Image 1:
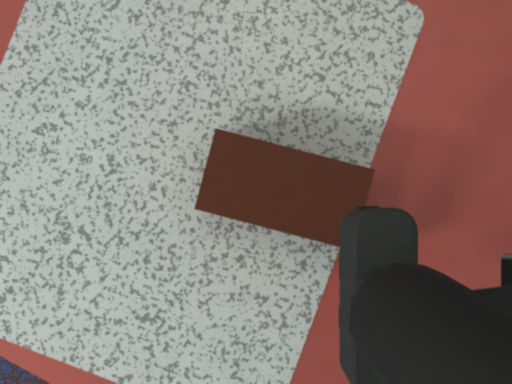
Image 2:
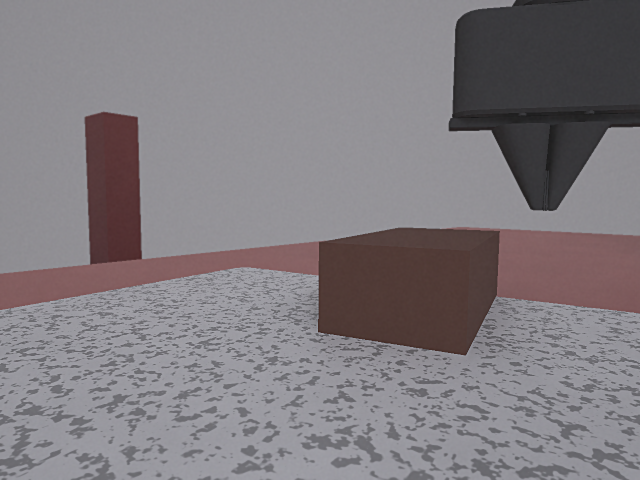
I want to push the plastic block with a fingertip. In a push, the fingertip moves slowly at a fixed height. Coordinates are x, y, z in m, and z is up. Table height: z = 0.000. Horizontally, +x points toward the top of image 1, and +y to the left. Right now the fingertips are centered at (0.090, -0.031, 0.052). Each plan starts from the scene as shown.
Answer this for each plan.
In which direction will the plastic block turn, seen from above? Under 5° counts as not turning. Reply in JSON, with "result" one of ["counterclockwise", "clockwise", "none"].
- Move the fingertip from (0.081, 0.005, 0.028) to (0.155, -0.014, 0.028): {"result": "counterclockwise"}
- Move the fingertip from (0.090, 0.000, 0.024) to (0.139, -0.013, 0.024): {"result": "counterclockwise"}
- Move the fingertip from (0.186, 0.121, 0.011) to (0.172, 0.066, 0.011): {"result": "none"}
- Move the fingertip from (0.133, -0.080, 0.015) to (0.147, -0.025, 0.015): {"result": "none"}
